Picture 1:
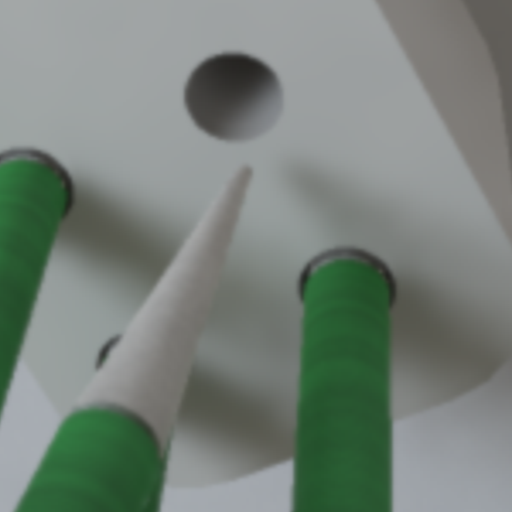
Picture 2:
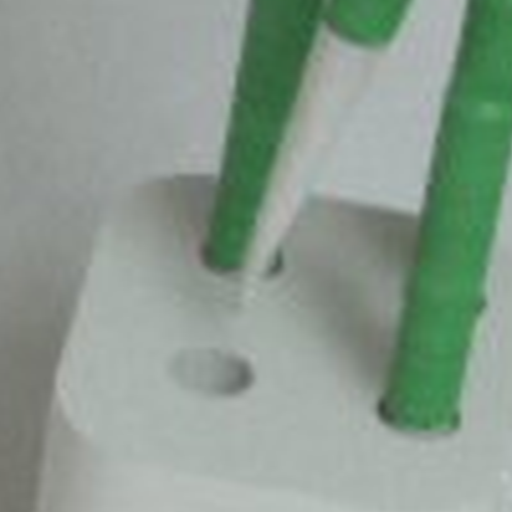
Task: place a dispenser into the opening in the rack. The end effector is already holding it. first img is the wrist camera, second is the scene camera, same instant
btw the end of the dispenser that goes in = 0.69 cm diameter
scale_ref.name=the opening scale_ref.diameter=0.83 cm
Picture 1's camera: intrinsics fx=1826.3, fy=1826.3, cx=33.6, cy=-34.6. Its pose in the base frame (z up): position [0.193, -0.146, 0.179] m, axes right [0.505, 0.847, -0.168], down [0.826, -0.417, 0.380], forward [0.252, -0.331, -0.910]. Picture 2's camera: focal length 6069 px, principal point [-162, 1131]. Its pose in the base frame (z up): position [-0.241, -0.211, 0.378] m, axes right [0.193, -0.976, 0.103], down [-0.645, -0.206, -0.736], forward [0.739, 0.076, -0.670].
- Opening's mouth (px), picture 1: [234, 97]
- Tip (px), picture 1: [244, 171]
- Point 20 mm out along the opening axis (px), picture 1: [215, 218]
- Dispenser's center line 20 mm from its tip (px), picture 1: [176, 312]
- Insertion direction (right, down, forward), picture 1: [0.17, -0.38, 0.91]
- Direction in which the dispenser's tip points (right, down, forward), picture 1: [0.35, -0.42, 0.84]
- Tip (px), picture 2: [235, 308]
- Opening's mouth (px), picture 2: [211, 371]
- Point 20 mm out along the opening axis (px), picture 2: [241, 199]
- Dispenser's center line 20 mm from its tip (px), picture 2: [304, 150]
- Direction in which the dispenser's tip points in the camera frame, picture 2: [-0.28, 0.66, 0.70]
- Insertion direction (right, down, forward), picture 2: [-0.10, 0.74, 0.67]
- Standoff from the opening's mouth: 0.5 cm
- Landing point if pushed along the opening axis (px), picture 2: [228, 348]
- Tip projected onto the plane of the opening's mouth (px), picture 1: [248, 144]

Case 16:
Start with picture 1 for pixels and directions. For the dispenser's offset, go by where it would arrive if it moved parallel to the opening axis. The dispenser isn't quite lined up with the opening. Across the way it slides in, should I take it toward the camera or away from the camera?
toward

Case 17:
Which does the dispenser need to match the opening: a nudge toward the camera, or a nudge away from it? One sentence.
It needs a nudge toward the camera.

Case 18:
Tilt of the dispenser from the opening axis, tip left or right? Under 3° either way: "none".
Right

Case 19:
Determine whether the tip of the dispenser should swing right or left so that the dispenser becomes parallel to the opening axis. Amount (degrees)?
10° left

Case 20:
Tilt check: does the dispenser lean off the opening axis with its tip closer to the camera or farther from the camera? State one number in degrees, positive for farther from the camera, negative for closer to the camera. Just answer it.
-5

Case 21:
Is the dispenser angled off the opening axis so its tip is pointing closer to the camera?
Yes

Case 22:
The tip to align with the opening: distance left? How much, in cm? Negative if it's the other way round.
0.2

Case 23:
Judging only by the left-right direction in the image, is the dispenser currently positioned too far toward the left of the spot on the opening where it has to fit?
No

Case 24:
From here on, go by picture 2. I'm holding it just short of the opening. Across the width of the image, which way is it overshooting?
To the right.

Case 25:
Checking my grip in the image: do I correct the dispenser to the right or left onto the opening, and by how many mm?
Left, 1 mm
